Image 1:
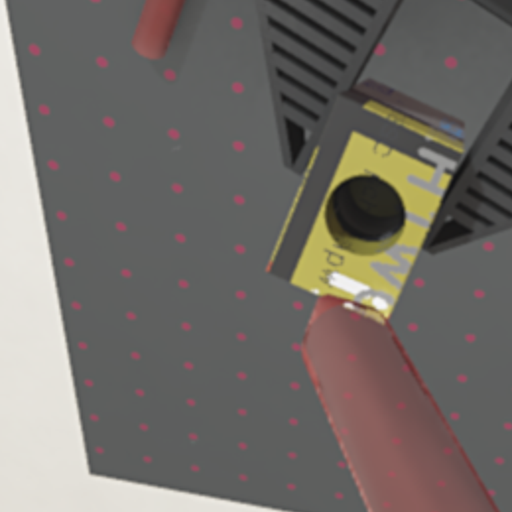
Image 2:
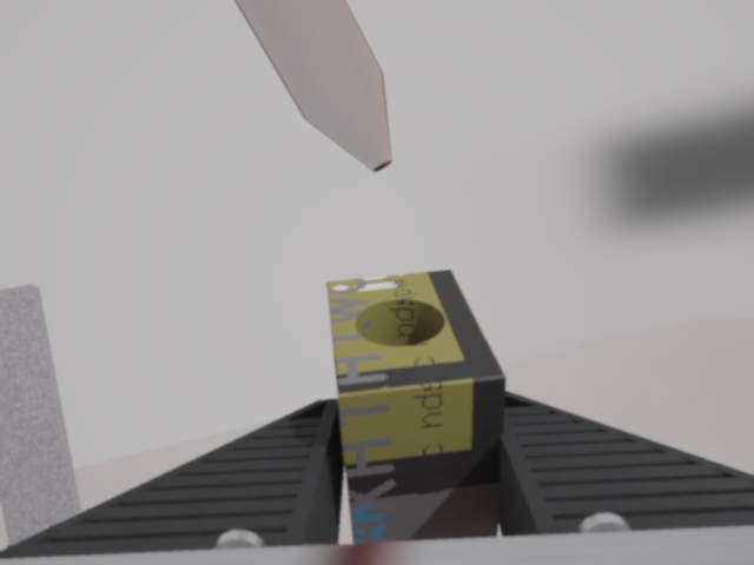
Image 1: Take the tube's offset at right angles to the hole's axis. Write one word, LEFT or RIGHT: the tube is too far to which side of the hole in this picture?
LEFT
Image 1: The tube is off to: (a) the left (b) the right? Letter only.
a
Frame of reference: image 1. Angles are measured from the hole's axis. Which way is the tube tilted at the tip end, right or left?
Left
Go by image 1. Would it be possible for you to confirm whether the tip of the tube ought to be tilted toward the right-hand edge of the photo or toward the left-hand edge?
It ought to be tilted toward the right-hand edge.
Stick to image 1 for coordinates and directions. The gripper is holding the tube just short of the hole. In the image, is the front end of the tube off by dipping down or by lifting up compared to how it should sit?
up
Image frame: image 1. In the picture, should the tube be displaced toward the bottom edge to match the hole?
No
